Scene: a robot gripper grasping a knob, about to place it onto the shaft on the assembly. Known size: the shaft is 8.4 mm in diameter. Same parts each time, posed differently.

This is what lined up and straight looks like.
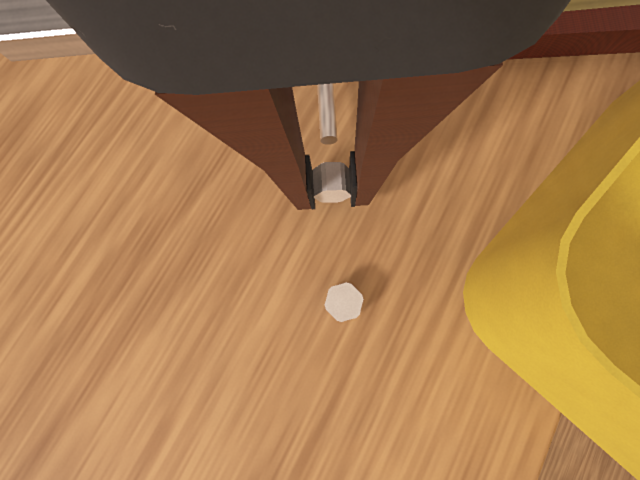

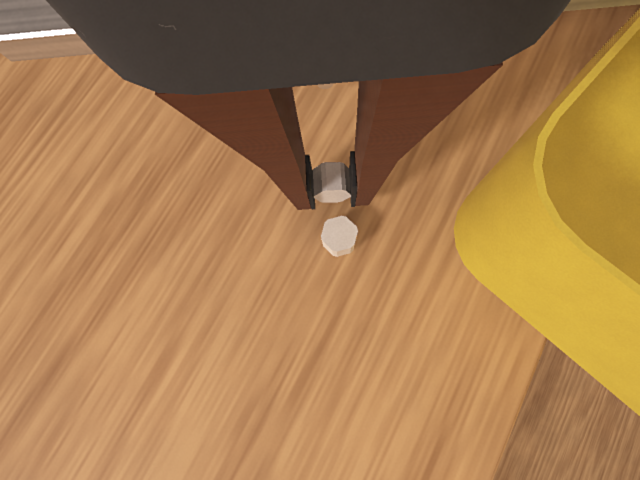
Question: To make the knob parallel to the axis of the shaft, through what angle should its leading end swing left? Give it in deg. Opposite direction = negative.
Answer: 0
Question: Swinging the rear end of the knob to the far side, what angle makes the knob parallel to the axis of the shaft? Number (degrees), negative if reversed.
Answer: 0
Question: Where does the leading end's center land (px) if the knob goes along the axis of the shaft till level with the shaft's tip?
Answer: (325,83)
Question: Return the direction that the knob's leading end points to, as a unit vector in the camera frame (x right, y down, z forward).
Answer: [-0.05, -0.97, 0.23]

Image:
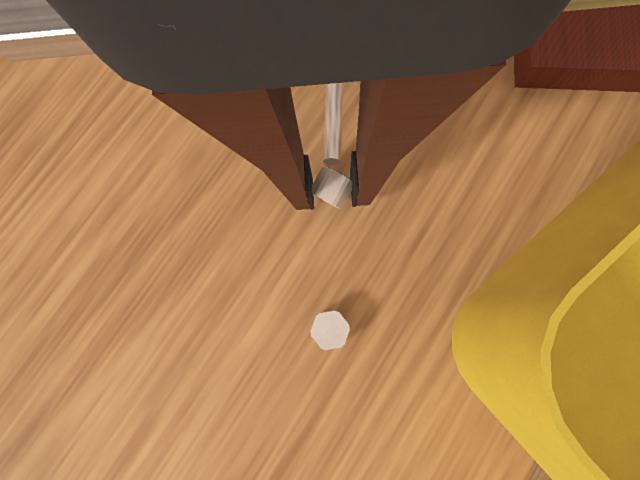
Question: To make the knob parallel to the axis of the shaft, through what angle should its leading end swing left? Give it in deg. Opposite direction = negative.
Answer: 26
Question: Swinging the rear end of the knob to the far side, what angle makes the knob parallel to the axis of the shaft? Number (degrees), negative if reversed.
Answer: -14
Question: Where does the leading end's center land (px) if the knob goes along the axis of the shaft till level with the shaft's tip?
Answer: (339,162)
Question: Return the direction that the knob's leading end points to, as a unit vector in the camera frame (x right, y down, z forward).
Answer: [0.47, -0.88, -0.08]

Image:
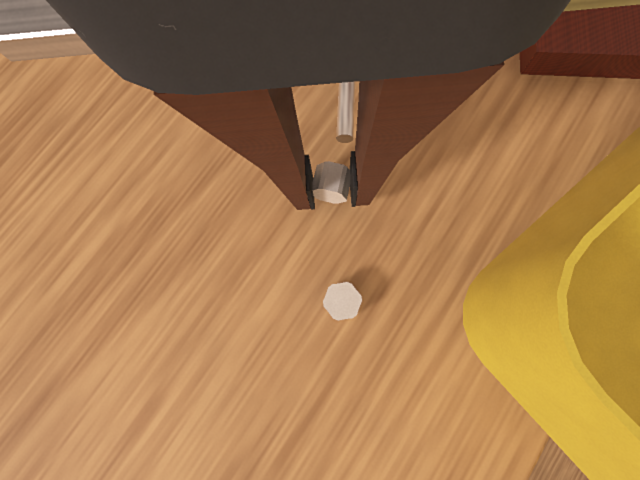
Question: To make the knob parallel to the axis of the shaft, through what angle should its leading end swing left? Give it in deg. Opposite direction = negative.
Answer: 9
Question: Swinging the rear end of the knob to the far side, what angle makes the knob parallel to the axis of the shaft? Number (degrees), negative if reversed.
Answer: 0
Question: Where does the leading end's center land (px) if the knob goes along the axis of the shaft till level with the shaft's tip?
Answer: (336,138)
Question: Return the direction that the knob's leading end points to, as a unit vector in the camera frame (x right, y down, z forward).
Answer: [0.22, -0.95, 0.21]

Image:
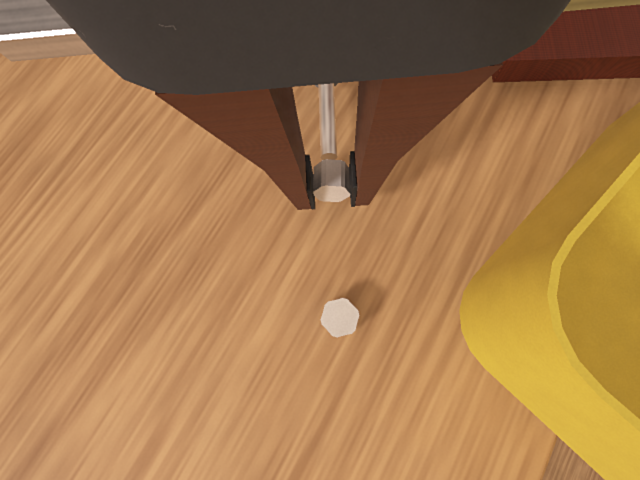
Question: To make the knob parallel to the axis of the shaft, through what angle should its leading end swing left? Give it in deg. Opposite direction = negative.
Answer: 3
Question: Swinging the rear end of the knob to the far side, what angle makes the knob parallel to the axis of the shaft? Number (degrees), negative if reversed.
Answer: 4
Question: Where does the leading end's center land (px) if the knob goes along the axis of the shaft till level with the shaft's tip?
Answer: (331,153)
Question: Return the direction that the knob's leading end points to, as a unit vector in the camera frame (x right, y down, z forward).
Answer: [0.02, -0.94, 0.33]

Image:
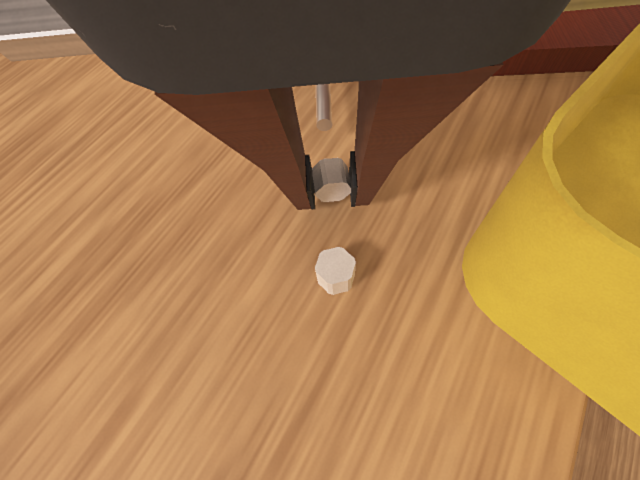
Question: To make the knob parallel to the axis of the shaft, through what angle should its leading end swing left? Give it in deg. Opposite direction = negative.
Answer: -7
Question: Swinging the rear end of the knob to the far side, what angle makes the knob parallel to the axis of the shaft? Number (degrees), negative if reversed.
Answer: -5
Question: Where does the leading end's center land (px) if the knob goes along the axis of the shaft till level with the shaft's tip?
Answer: (327,124)
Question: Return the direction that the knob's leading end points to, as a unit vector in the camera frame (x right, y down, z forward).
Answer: [-0.14, -0.91, 0.39]

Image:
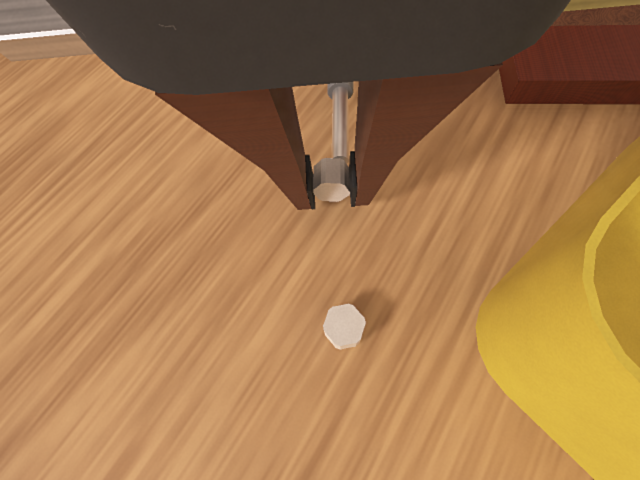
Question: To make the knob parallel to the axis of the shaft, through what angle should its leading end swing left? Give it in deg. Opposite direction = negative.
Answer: 0
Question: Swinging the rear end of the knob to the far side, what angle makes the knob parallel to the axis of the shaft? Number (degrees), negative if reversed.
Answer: 0
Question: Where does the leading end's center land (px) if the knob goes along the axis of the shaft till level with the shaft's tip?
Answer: (331,160)
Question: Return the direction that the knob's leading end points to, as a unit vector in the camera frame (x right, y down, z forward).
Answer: [0.03, -0.92, 0.39]
